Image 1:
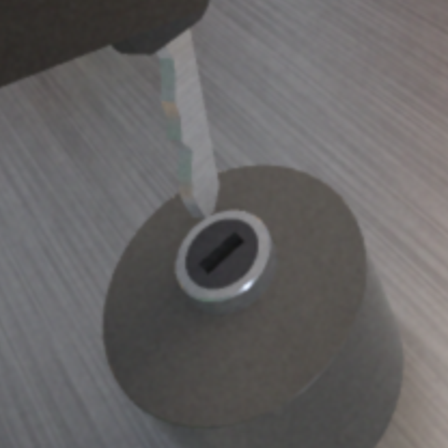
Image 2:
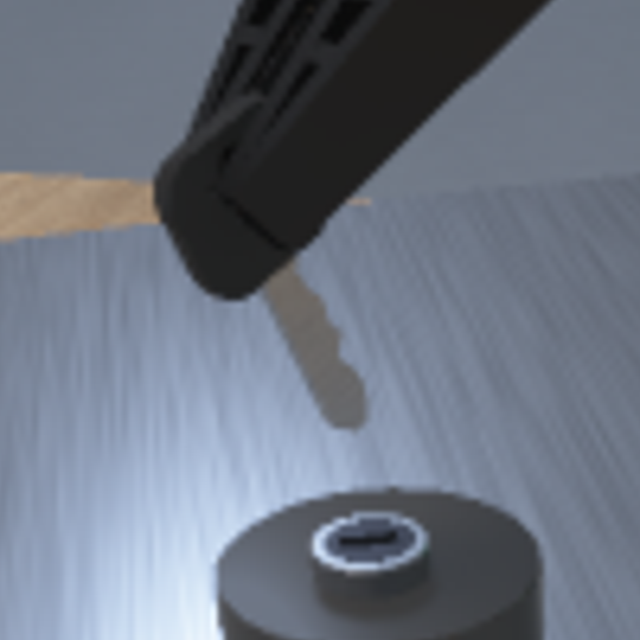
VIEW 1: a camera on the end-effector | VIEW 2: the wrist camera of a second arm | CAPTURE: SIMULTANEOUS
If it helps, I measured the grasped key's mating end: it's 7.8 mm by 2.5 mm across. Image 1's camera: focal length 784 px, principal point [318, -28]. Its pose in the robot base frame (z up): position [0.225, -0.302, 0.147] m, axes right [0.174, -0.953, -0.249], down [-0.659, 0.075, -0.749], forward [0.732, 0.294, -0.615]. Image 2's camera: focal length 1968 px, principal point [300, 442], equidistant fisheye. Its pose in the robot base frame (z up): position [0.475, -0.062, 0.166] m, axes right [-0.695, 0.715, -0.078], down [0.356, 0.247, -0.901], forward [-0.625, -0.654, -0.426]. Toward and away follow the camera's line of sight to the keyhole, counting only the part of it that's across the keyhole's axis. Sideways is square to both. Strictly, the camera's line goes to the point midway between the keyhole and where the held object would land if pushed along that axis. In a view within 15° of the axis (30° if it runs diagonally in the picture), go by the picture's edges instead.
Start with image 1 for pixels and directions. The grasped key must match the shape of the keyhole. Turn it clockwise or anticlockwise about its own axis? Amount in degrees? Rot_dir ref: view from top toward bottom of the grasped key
clockwise, 31°
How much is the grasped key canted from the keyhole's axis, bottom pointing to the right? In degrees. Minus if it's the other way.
-17
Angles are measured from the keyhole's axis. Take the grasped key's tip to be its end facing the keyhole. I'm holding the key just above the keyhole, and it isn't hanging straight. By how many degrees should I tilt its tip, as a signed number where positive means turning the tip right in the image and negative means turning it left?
17°
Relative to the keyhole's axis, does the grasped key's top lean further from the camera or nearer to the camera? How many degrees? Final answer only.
further, 16°
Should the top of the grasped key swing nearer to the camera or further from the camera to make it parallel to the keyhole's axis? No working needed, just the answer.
nearer
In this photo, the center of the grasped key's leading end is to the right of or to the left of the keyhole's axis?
right
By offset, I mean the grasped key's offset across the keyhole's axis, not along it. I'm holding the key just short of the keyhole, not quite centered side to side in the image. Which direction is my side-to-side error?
Rightward.
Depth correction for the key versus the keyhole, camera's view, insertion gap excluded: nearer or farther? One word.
farther
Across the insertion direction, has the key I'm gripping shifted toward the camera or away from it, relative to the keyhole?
It has shifted toward the camera.
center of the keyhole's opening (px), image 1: [221, 252]
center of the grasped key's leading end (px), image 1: [203, 213]
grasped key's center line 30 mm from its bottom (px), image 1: [169, 42]
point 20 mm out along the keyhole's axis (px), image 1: [181, 187]
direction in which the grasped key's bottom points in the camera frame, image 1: [0.12, 0.95, 0.29]
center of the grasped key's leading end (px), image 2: [357, 423]
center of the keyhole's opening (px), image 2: [369, 540]
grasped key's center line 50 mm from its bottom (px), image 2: [223, 154]
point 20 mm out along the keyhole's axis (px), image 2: [360, 417]
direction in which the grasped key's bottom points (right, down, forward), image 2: [0.37, 0.70, 0.61]
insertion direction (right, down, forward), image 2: [0.08, 0.90, 0.43]
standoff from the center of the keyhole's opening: 17.0 mm
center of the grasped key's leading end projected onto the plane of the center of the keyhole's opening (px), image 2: [364, 526]
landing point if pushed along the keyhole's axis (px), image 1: [236, 268]
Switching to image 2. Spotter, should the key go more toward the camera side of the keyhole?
Yes
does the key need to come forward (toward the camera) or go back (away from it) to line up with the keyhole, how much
forward, 4.6 mm
